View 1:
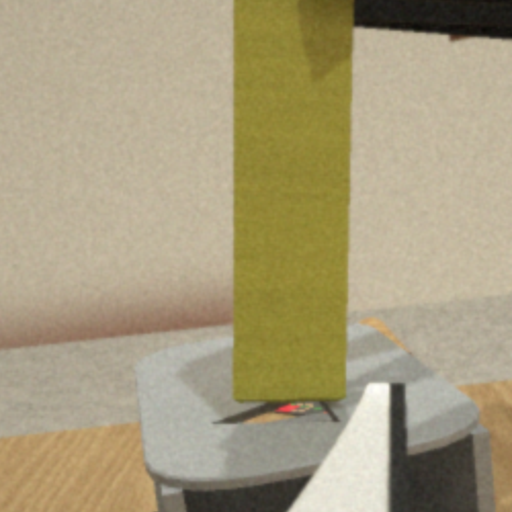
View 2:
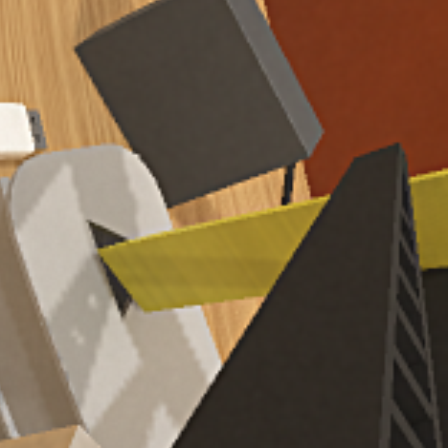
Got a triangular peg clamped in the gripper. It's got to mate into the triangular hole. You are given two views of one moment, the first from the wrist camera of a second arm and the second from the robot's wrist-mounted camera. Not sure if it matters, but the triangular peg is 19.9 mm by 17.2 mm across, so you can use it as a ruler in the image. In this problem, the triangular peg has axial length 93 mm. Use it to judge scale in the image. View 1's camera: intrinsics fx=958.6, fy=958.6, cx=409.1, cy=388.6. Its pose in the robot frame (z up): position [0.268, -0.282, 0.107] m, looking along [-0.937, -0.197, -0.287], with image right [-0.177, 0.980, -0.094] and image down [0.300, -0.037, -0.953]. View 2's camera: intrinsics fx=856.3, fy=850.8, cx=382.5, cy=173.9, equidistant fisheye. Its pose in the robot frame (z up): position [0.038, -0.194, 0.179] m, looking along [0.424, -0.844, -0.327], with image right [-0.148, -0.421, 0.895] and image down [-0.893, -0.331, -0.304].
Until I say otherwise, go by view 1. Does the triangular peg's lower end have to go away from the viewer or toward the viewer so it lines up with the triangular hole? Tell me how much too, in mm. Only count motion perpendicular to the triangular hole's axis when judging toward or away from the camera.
1.0 mm toward
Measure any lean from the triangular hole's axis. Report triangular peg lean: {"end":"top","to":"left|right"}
{"end":"top","to":"right"}
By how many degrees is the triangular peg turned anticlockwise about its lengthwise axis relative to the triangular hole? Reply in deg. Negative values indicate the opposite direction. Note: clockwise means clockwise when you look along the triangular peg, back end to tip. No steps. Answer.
+29
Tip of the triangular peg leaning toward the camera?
Yes
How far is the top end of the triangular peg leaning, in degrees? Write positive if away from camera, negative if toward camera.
+6°
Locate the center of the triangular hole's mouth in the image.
(287, 409)
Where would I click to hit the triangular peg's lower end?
(285, 397)
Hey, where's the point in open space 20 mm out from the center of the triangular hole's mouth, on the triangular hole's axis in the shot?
(273, 301)
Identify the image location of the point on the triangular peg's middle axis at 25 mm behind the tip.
(286, 258)
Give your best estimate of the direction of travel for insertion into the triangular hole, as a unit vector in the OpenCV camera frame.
[0.09, 0.95, 0.29]
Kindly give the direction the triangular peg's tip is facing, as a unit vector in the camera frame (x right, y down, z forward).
[-0.03, 0.99, 0.16]
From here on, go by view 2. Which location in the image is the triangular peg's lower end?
(130, 265)
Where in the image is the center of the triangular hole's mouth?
(122, 263)
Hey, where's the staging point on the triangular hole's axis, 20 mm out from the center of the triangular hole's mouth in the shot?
(189, 241)
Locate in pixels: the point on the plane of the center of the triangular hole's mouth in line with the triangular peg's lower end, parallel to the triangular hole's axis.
(123, 267)
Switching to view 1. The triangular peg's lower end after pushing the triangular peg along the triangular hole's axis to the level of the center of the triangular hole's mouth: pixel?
(287, 408)
